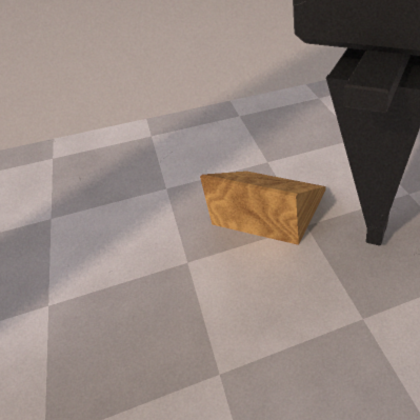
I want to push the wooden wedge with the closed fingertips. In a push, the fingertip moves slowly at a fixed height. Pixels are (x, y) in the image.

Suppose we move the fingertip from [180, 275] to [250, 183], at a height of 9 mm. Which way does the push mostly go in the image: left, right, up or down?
up

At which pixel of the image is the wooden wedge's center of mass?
[264, 198]

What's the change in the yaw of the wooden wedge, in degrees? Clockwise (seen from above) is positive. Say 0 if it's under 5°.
60
